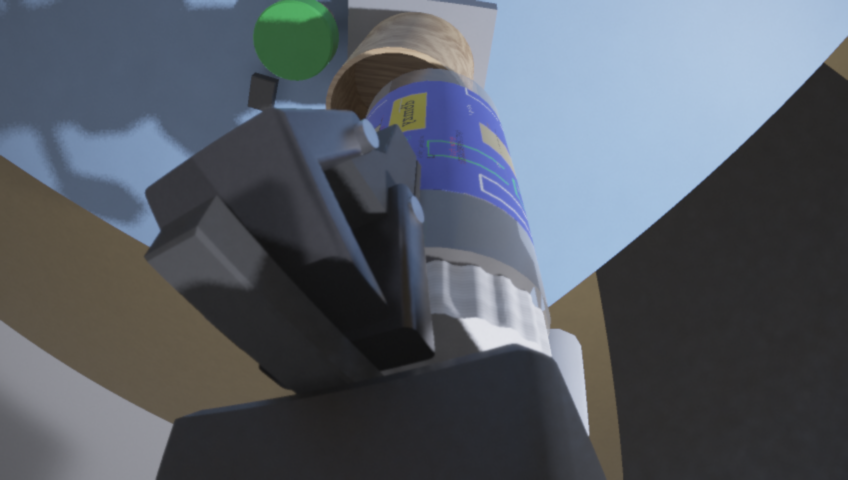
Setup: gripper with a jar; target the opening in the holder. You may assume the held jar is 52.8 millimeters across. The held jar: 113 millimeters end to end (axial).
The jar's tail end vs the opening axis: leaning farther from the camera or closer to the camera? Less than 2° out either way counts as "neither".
closer

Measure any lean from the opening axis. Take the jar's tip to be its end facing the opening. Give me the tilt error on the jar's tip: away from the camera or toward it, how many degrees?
Away from the camera, 4°

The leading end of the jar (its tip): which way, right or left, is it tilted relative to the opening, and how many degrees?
Left, 5°
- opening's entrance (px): [395, 116]
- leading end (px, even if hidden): [432, 130]
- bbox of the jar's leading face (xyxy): [371, 72, 494, 182]
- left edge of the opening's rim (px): [331, 98]
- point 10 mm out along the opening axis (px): [391, 128]
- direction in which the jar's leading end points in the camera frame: [0.02, -0.65, 0.76]
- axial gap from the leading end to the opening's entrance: 6 mm
